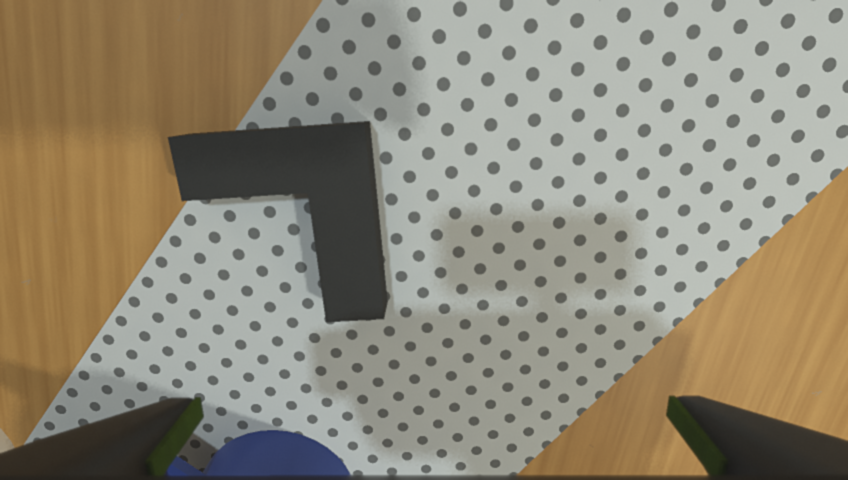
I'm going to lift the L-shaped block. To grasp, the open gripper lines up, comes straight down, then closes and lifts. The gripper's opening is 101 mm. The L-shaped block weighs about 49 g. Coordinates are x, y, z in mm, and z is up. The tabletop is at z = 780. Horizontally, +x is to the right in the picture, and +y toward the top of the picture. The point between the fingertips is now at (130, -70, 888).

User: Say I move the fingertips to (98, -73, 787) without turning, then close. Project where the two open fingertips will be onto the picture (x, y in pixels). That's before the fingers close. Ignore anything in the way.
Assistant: (236, 263) and (474, 261)

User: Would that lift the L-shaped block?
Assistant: Yes
